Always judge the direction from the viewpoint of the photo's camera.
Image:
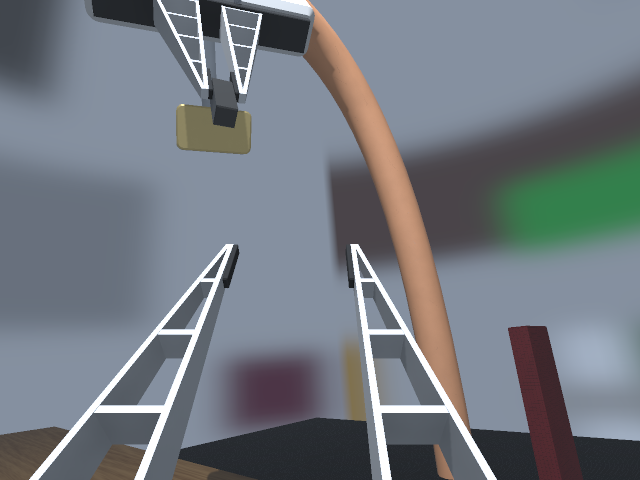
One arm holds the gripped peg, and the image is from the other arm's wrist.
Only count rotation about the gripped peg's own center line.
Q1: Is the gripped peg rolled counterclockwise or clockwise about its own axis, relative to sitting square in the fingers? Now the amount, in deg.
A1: 5° clockwise

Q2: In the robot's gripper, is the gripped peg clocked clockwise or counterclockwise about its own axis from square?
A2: clockwise
